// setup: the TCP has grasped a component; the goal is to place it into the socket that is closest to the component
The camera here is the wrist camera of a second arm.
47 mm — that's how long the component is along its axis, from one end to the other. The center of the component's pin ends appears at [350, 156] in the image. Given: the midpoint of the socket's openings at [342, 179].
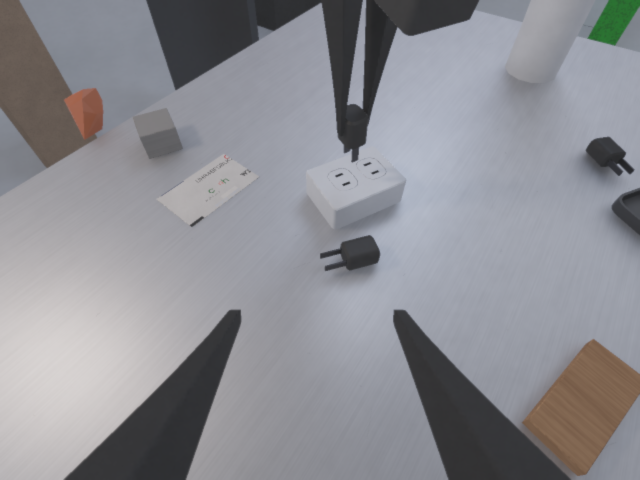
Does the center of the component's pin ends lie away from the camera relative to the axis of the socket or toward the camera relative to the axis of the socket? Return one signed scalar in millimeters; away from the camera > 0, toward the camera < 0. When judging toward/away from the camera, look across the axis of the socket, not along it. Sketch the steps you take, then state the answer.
Tip at [350, 156], socket at [342, 179]
Gap along the axis ≈ 23.4 mm
Pushed straight in, it lands at [348, 176]
Its miss has a component of 3.4 px away from the camera
Scale that way ≈ 0.77 px/mm
Offset = 3.4 / 0.77 = 4.4 mm
Final answer: +4.4
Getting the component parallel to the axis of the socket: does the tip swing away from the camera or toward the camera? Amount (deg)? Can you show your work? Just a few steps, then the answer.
Tip at [350, 156]
30 mm back along its center line: [352, 129]
If it were straight, that would be at [353, 127]
The difference has a component of 1.9 px toward the camera
At about 0.78 px/mm, that's 1.9 / 0.78 = 2.4 mm
Its upper end leans asin(2.4 / 30) = 5° that way, so its tip points away from the camera
Final answer: toward, 5°
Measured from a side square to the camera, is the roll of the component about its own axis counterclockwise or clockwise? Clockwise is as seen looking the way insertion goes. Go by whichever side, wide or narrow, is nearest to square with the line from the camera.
counterclockwise
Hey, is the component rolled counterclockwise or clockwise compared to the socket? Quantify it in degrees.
0°
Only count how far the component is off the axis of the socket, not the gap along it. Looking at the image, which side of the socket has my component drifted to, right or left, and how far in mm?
Right, 5.4 mm
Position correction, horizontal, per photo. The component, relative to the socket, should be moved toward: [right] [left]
Left
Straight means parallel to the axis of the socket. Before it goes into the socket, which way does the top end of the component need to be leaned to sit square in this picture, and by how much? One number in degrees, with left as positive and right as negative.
-2°
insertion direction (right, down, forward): [0.00, 0.61, 0.79]
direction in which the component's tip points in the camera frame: [0.04, 0.55, 0.84]
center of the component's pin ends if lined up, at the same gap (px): [344, 159]
